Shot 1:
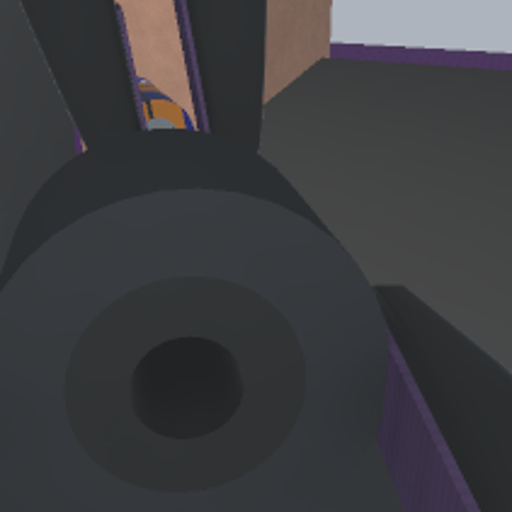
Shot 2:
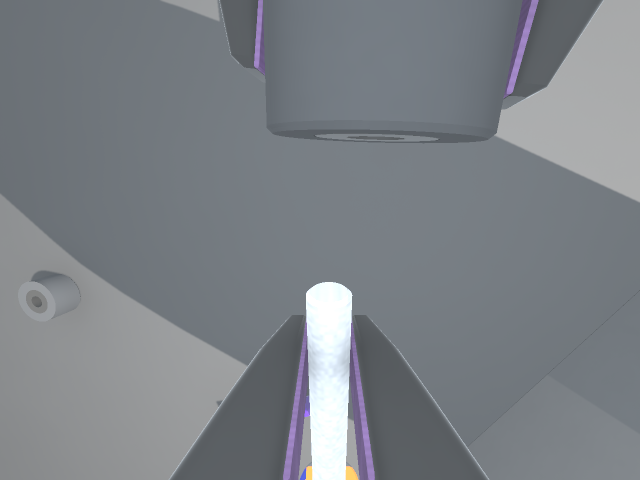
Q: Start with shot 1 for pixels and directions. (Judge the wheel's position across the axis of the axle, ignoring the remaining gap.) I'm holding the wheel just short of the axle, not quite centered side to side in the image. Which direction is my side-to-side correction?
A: Rightward.
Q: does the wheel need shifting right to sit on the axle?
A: yes
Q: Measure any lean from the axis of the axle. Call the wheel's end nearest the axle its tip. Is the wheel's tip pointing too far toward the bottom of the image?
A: No
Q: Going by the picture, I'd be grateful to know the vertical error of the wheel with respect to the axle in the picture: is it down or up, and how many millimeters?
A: Down, 3.4 mm
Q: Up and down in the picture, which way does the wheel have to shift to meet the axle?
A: Up
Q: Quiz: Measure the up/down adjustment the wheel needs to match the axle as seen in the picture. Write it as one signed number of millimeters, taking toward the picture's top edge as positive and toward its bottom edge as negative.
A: +3.4 mm
